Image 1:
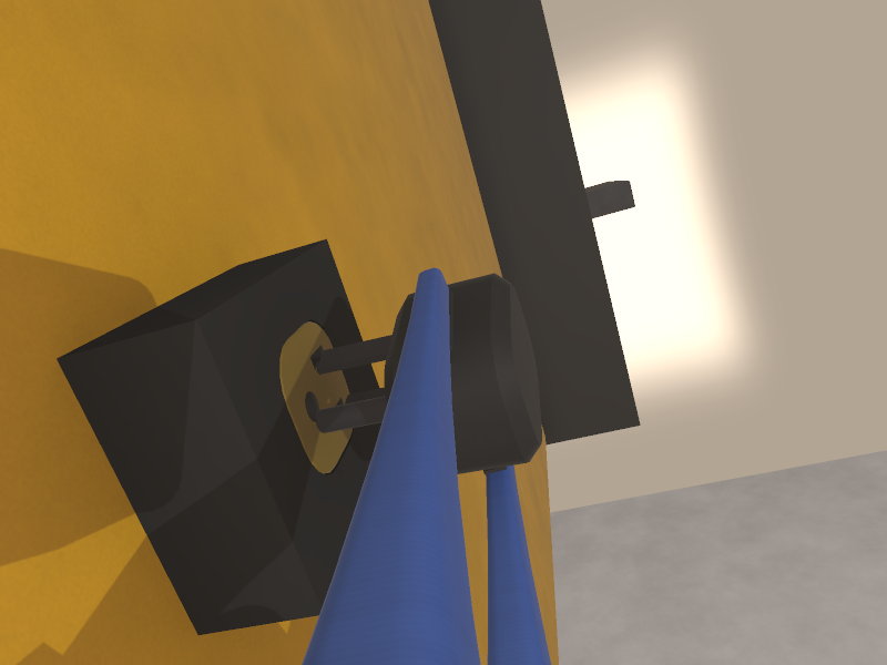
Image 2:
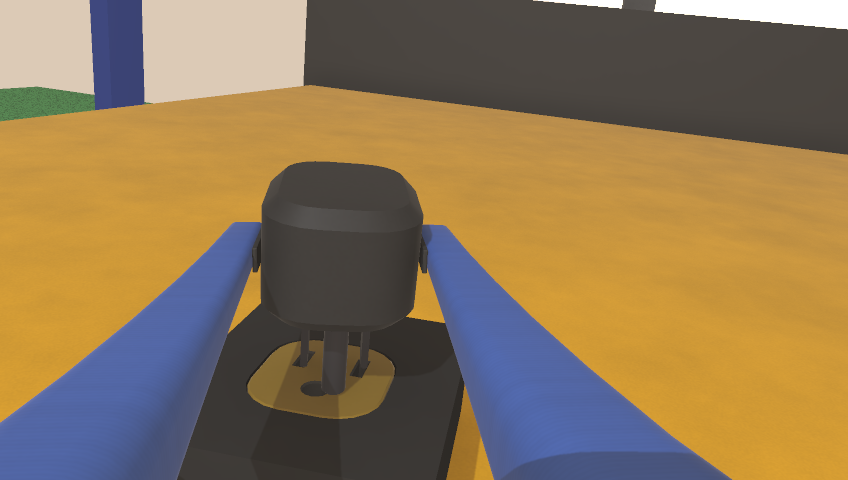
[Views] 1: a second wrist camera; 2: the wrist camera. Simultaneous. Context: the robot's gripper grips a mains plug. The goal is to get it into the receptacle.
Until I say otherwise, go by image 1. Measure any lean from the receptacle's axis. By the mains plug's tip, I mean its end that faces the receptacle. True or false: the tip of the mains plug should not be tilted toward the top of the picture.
True

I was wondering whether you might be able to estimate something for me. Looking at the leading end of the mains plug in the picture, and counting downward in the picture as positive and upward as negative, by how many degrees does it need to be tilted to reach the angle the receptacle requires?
+2°

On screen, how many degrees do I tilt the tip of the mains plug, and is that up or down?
2°, down

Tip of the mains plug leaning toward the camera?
No

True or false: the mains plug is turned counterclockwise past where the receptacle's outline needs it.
True

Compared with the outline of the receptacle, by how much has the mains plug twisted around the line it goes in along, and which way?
Anticlockwise, 16°.

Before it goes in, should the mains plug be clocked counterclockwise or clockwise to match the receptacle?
clockwise

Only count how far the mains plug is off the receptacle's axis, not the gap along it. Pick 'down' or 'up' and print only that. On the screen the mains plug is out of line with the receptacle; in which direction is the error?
down

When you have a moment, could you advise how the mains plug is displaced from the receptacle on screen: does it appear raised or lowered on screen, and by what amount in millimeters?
Lowered, 1.8 mm

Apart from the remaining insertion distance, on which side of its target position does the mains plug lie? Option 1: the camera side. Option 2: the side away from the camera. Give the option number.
2
